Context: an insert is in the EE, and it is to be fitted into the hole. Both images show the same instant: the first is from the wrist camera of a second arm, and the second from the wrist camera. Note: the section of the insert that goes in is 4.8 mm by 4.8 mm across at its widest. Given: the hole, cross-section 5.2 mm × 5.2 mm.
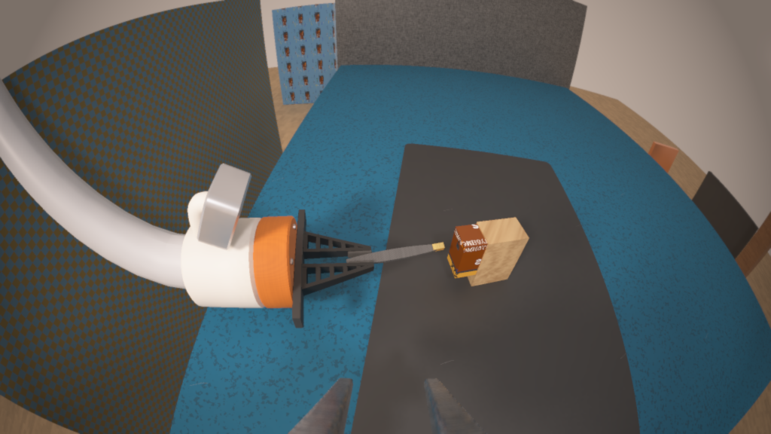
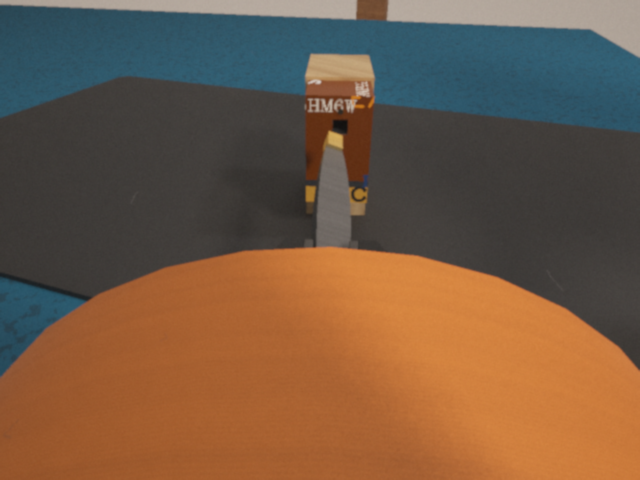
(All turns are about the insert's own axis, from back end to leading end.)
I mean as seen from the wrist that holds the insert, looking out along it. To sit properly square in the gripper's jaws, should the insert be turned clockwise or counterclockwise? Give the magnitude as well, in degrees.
Counterclockwise, 20°
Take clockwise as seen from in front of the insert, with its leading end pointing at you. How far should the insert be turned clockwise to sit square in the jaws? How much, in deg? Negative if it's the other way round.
20
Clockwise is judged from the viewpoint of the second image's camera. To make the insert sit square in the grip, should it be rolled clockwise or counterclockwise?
Counterclockwise
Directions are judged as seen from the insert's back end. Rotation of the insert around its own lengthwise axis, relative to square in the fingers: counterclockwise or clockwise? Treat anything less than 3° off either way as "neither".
Clockwise
